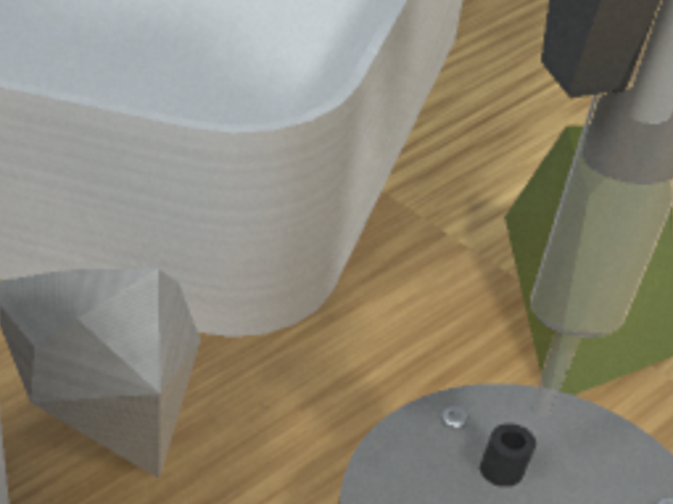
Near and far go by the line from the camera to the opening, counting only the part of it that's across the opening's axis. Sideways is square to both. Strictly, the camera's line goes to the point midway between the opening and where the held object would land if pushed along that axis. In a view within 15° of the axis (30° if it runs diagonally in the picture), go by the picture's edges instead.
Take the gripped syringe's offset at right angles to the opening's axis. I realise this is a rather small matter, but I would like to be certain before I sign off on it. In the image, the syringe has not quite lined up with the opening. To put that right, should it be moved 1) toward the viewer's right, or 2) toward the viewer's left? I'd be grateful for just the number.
2
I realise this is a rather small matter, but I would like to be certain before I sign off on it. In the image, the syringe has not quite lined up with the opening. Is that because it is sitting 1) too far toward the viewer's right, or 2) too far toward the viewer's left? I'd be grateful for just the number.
1
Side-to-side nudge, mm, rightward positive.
-2 mm
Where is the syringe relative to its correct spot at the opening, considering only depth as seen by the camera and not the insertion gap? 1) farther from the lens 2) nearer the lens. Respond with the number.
1
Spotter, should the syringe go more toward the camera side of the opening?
Yes
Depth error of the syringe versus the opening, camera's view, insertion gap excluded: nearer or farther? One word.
farther
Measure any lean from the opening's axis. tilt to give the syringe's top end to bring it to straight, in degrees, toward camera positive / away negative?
+2.7°
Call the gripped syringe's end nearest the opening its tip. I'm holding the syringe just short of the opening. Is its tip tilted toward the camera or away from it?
Toward the camera.
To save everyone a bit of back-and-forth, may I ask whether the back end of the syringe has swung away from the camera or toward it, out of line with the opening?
Away
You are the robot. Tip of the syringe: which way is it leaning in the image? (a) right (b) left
a
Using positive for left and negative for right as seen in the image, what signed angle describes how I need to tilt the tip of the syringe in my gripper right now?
1.6°
